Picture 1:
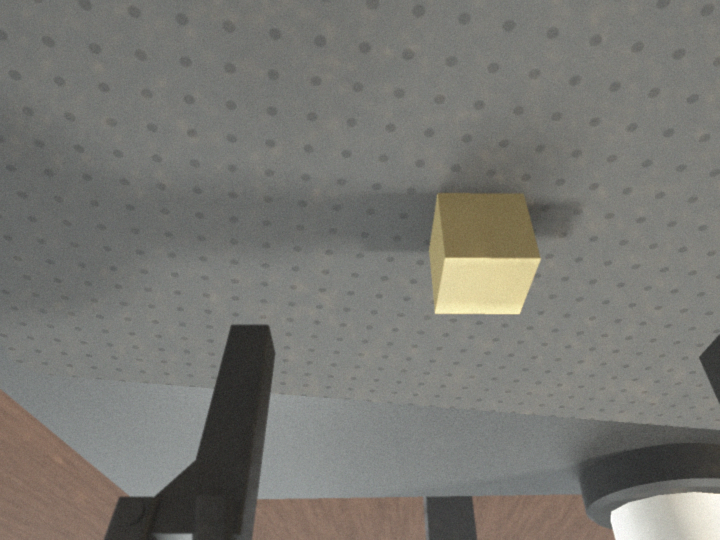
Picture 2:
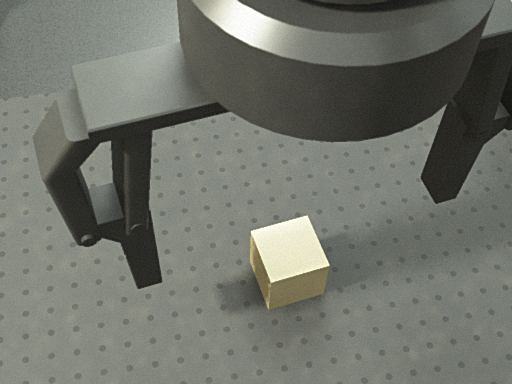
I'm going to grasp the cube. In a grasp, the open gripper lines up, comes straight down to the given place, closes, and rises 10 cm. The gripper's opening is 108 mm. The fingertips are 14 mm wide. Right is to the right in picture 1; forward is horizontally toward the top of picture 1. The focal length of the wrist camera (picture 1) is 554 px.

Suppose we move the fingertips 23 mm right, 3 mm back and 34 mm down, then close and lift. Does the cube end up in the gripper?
Yes.

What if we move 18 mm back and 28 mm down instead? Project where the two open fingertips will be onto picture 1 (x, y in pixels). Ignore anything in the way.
(290, 294) and (644, 297)

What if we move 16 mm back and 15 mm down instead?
(285, 324) and (662, 327)

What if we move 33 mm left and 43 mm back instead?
(181, 414) and (534, 417)
